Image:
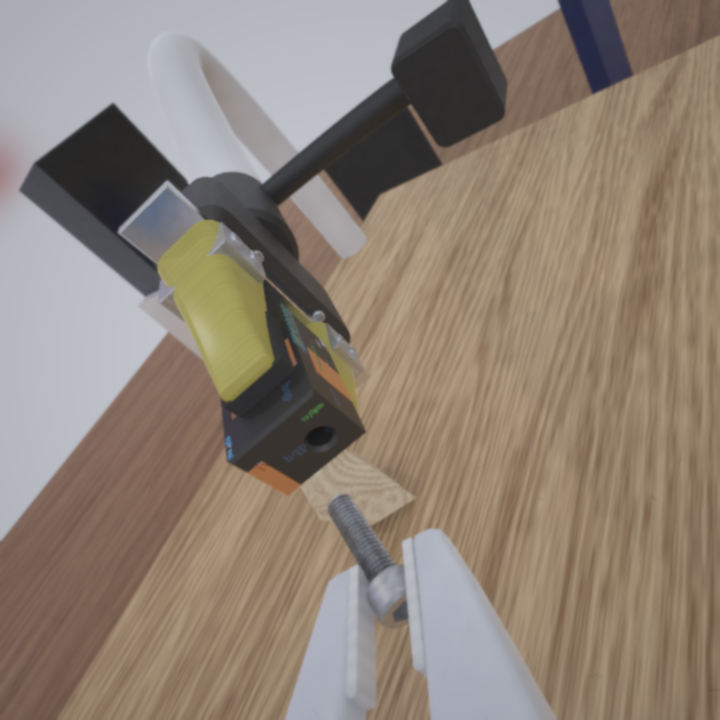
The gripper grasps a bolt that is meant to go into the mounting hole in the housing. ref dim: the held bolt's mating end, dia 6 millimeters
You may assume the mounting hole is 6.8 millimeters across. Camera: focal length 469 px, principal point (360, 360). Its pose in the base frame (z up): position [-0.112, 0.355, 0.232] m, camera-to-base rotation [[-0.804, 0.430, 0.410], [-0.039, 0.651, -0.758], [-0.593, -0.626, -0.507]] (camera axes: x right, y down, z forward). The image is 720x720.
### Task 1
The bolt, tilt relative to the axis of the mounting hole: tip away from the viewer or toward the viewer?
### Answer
away
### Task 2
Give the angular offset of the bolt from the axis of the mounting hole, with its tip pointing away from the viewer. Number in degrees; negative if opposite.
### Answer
+5
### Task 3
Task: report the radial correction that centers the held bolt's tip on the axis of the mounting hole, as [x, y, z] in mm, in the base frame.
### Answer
[-0.2, -0.2, -1.4]
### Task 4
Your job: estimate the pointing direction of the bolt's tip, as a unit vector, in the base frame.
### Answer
[0.51, -0.85, 0.11]
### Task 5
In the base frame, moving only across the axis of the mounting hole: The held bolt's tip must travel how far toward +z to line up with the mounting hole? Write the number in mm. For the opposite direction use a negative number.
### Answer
-1.4
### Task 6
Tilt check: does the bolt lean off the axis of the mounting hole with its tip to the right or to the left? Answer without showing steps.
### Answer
left
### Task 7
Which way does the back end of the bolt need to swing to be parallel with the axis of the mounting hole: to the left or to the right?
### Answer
left
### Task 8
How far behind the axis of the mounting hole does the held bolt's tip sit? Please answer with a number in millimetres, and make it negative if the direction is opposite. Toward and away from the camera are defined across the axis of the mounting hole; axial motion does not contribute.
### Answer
-1.1
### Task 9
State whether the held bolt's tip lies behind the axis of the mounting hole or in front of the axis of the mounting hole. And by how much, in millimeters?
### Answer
1.1 mm in front
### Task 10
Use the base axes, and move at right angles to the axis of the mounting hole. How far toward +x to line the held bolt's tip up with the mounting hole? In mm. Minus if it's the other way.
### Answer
-0.2
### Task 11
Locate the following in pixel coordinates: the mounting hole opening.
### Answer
(321, 439)
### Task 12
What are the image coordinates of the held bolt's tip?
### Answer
(339, 504)
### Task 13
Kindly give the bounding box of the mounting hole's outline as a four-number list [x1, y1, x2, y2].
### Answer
[307, 429, 334, 449]
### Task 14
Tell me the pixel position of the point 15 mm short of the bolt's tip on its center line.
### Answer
(371, 555)
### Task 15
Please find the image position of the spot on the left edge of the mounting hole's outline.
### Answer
(308, 444)
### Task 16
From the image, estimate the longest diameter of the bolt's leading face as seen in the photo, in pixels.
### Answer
27
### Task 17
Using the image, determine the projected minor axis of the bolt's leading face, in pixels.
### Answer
18
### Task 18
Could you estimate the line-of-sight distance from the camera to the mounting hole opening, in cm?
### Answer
12.0 cm
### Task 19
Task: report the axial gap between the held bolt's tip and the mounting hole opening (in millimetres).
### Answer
21.3
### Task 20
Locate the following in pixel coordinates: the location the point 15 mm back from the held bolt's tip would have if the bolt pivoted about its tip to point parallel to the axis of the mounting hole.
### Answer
(360, 566)
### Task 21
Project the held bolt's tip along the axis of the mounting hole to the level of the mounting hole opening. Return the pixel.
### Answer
(316, 437)
